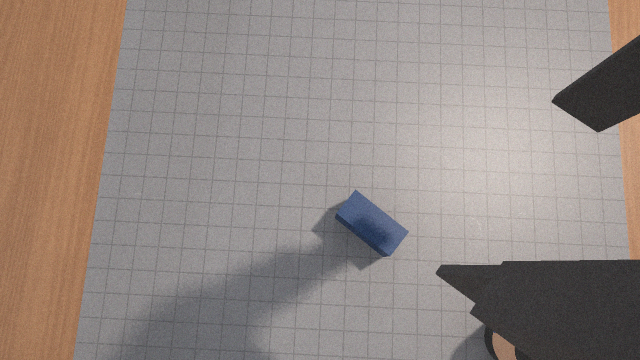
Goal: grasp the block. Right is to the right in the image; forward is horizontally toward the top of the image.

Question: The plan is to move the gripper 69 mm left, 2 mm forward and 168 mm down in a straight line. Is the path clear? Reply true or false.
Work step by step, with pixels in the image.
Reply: Path of the gripper's tip: (521, 197) to (330, 227)
Height above the table: 156 mm to -12 mm
After 170 mm, a finger hits the table at (315, 280).
Answer: false
